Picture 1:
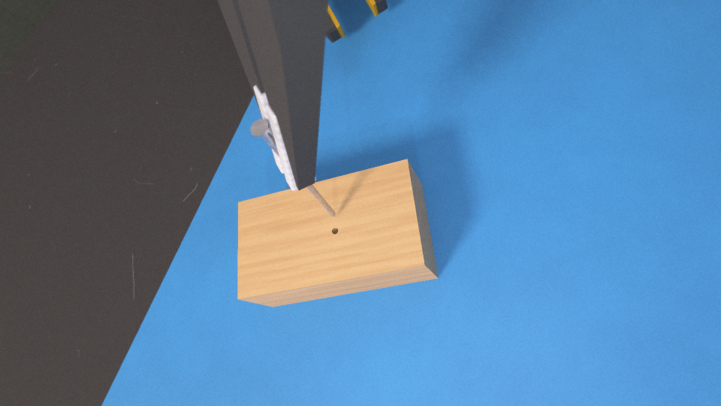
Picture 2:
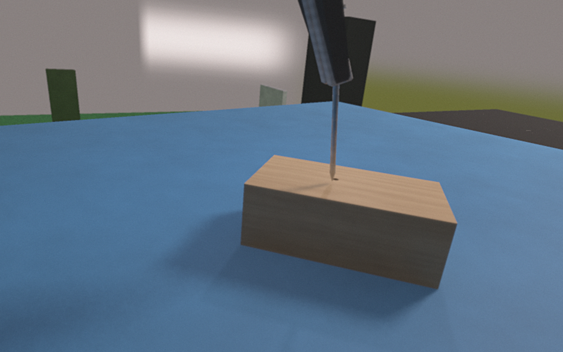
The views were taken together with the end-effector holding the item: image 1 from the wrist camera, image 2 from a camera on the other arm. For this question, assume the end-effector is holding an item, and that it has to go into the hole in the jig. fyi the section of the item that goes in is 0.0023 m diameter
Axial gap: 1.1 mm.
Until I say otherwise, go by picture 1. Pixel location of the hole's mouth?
[335, 230]
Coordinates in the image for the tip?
[335, 216]
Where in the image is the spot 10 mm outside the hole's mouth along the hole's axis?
[324, 223]
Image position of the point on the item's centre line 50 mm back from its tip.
[282, 155]
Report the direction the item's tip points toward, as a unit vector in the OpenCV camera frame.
[0.25, 0.38, 0.89]
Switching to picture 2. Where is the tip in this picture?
[332, 180]
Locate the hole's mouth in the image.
[335, 179]
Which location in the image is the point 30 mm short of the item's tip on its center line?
[335, 107]
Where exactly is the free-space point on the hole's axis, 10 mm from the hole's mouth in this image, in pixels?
[339, 156]
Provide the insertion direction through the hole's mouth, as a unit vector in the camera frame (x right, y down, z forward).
[-0.09, 0.93, 0.35]
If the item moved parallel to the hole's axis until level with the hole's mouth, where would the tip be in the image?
[331, 183]
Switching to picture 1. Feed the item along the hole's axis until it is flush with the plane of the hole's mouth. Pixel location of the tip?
[336, 217]
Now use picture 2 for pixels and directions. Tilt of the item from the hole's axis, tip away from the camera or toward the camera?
away
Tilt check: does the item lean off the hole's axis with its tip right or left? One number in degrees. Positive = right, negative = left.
6
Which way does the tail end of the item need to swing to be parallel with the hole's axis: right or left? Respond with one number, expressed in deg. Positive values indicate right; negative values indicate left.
6
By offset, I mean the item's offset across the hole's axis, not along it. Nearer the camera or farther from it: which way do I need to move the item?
Farther from it.
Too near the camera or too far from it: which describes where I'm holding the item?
Too near the camera.
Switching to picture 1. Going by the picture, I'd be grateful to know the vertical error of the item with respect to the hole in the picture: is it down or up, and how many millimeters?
Up, 6 mm
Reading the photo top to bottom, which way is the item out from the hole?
Toward the top
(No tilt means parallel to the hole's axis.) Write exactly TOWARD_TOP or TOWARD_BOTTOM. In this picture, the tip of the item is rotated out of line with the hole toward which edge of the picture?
TOWARD_BOTTOM
